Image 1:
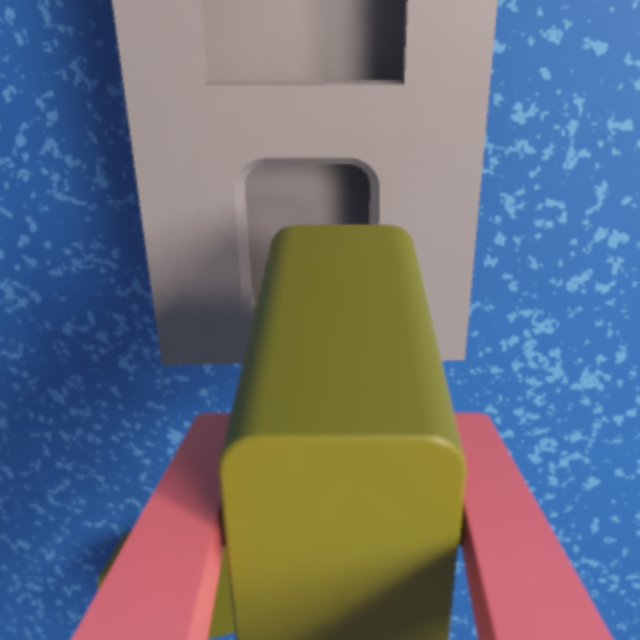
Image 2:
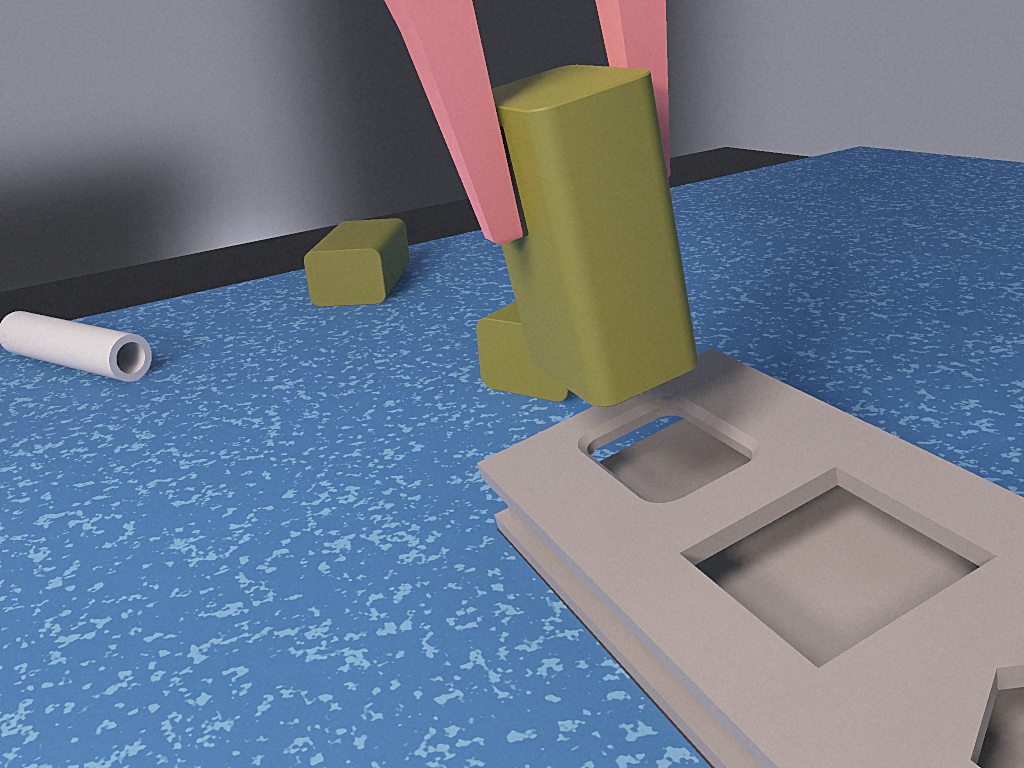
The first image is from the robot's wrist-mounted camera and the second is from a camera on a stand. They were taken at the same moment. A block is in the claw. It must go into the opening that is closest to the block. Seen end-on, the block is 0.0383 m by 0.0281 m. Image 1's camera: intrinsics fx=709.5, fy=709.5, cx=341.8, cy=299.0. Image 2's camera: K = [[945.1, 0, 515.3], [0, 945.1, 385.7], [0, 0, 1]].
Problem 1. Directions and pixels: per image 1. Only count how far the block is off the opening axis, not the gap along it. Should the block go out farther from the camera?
No
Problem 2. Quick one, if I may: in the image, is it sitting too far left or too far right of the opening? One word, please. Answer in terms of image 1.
right
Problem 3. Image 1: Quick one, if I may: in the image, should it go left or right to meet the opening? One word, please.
left
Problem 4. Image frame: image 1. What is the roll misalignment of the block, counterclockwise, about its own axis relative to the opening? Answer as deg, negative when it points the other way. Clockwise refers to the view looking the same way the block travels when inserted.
0
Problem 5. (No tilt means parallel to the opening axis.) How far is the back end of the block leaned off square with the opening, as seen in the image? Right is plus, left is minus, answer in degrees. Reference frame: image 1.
-2°
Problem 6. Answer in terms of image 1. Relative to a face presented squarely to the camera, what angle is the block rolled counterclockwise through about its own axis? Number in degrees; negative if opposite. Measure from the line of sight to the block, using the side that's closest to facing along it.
0
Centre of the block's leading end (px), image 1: (342, 312)
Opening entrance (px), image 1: (308, 247)
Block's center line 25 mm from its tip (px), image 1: (342, 380)
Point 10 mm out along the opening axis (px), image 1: (308, 265)
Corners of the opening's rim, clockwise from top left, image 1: (241, 167), (371, 166), (368, 320), (251, 321)
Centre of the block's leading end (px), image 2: (611, 362)
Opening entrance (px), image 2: (664, 444)
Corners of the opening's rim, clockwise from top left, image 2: (577, 440), (668, 395), (760, 449), (659, 503)
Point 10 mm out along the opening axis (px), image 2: (656, 410)
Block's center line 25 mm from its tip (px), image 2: (590, 265)
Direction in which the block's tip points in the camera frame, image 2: [0.23, 0.87, 0.44]
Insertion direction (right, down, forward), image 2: [0.26, 0.86, 0.45]
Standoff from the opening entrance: 25.7 mm
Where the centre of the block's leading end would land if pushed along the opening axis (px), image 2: (633, 451)
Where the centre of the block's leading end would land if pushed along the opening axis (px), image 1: (338, 261)
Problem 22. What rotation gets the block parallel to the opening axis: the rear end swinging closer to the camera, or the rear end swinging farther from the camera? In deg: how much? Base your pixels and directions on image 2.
1° closer
